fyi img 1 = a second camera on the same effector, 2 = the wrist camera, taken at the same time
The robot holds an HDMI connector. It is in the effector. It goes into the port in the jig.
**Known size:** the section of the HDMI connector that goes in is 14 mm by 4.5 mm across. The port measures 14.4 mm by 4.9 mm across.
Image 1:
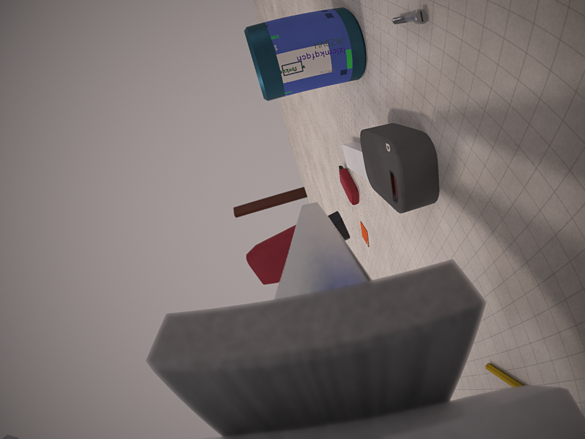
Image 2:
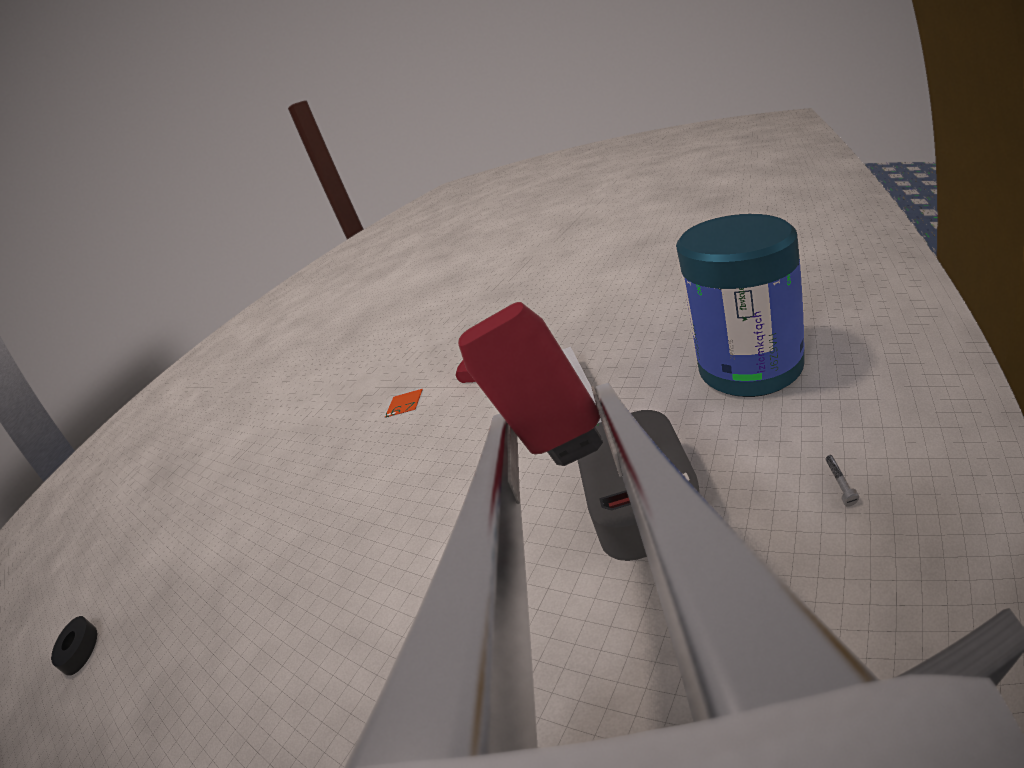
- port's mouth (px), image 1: (394, 187)
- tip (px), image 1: (344, 225)
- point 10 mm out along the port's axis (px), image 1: (374, 193)
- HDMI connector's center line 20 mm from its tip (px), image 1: (304, 245)
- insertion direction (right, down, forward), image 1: [0.96, -0.27, -0.02]
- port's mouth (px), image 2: (625, 498)
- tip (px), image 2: (579, 453)
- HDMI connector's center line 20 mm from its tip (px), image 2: (544, 401)
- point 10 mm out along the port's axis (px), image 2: (619, 476)
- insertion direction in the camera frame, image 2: [0.33, 0.80, 0.50]
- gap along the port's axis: 27.3 mm
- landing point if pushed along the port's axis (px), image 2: (601, 517)
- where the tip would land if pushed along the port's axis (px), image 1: (400, 208)

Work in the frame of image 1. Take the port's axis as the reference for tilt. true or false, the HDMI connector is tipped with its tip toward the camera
true

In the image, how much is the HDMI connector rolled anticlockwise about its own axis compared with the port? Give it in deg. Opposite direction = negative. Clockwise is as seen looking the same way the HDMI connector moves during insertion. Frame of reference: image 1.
0

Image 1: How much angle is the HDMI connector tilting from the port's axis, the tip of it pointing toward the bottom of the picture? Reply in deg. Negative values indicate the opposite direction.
-11

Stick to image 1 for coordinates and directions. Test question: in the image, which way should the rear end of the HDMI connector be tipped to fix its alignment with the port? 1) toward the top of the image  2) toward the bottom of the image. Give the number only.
1

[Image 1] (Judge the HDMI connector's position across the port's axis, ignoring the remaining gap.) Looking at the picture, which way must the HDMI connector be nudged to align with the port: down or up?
Up

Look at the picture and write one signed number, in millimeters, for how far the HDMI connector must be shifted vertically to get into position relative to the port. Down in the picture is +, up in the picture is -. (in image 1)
-9.9 mm

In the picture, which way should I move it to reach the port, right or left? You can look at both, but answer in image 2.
right

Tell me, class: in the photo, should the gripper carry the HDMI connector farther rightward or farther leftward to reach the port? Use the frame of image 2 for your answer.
It should carry it farther rightward.
